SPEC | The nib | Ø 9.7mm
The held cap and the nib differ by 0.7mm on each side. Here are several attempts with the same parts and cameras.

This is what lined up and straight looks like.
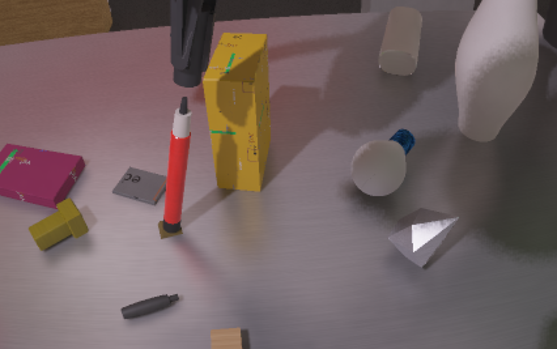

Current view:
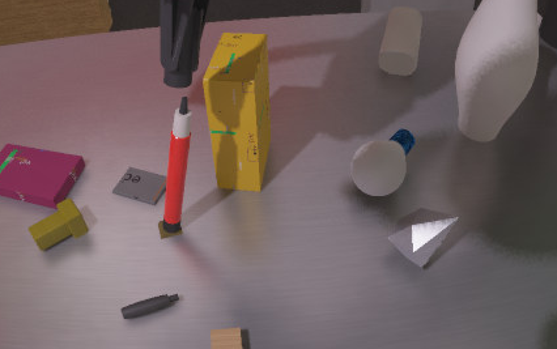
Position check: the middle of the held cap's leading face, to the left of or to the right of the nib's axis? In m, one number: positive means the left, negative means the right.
0.0046
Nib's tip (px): (184, 97)
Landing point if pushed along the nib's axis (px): (176, 97)
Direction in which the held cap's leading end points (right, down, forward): [-0.11, 0.88, 0.46]
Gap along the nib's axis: 0.0094 m
